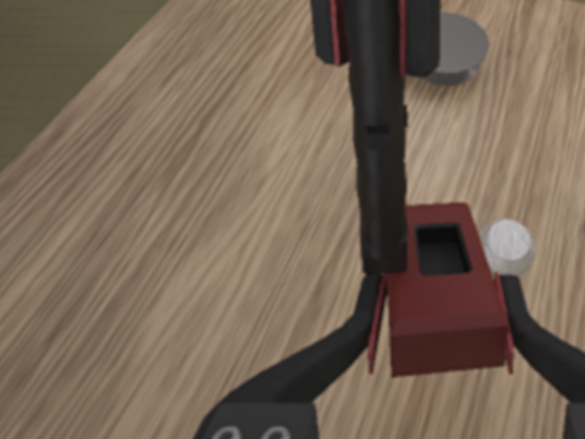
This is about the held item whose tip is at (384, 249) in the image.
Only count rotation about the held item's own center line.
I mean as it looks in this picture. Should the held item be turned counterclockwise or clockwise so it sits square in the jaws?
Clockwise
